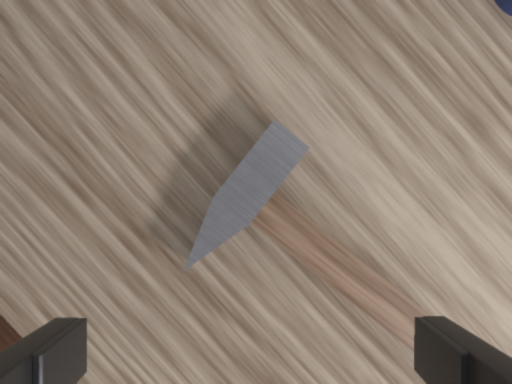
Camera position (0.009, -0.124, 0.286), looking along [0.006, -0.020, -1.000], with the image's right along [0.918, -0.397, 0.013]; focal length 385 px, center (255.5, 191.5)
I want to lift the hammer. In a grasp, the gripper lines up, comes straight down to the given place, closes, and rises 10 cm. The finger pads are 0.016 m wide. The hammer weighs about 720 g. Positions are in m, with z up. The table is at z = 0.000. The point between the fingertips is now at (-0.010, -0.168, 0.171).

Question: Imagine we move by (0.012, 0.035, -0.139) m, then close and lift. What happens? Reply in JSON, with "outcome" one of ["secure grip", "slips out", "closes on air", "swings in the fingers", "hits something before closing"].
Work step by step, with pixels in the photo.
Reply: Open fingertips: (171, 201) and (320, 201)
Their height above the table: 0.033 m
Way in: clear.
Between the pads: nothing. They close 0.003 m short of it.
Answer: {"outcome": "closes on air"}

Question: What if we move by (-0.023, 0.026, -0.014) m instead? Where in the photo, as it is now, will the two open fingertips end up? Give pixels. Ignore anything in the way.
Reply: (9, 282) and (302, 282)

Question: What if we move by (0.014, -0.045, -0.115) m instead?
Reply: (221, 324) and (383, 323)
